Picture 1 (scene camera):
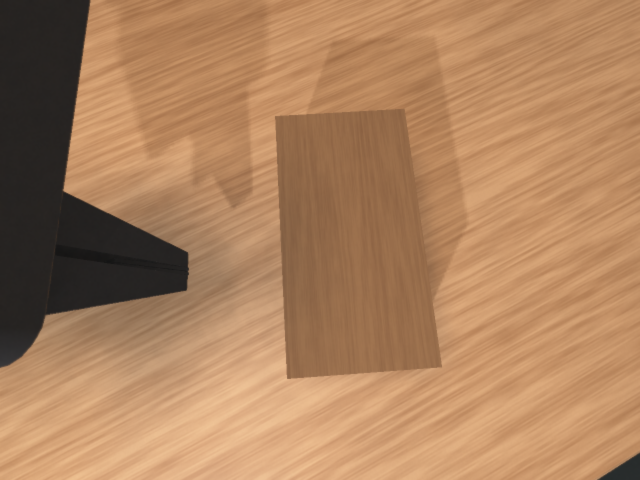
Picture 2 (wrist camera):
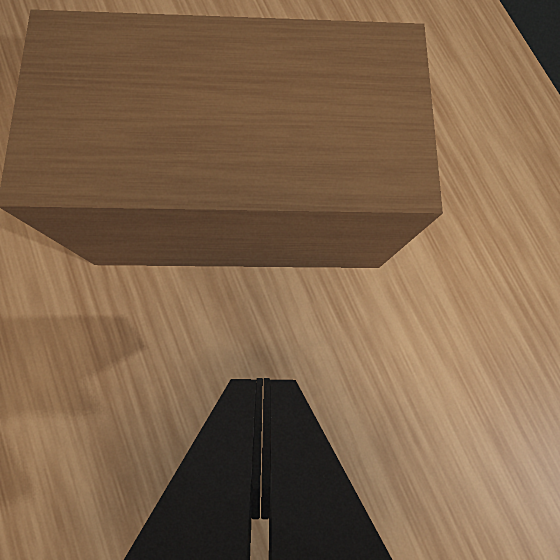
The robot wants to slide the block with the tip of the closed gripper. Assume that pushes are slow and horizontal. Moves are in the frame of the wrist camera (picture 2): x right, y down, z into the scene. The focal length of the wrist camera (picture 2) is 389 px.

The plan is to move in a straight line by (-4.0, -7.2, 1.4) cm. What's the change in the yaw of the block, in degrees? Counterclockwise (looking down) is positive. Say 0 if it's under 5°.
-31

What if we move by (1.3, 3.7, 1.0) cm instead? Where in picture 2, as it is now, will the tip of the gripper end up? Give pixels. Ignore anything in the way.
(311, 513)

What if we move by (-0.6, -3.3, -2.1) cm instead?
(227, 260)

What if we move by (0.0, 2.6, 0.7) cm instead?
(264, 481)
